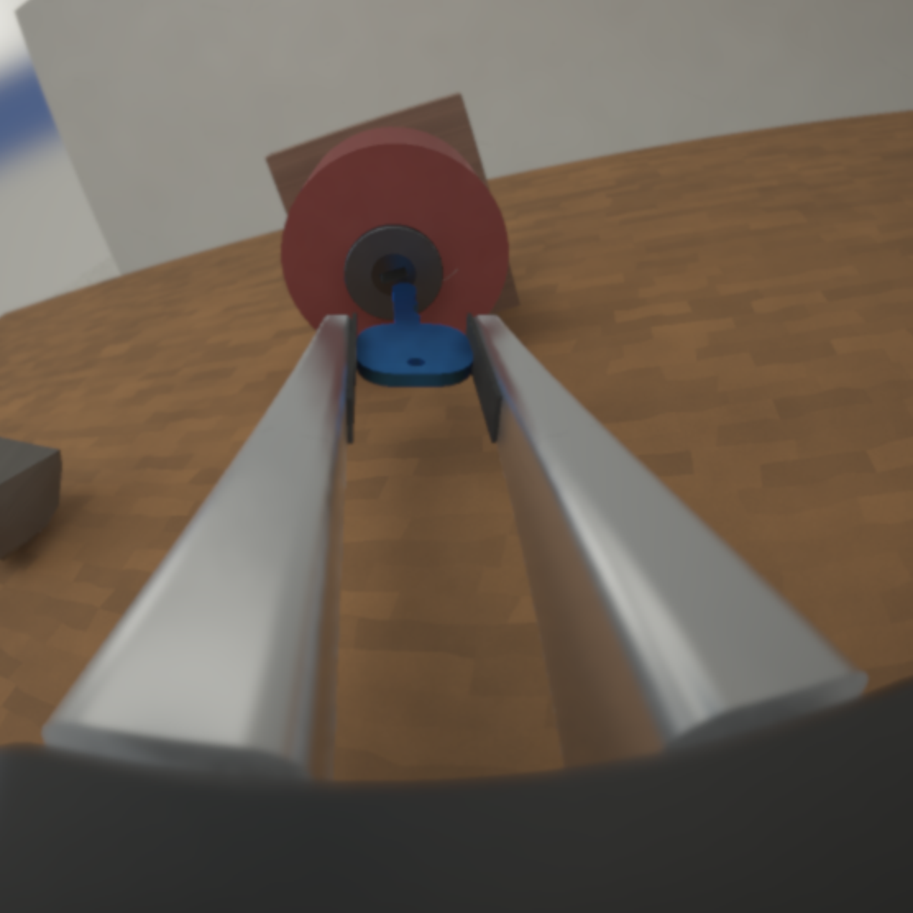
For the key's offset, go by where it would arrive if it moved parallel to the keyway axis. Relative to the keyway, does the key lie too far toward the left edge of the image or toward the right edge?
It lies too far toward the right edge.
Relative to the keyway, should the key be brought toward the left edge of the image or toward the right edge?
It should be brought toward the left edge.
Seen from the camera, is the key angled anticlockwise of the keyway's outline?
No
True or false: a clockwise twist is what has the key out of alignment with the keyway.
True
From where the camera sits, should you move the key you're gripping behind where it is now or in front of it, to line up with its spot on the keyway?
In front
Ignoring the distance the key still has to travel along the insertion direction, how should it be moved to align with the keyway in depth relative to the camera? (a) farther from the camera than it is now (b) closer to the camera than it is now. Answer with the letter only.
b
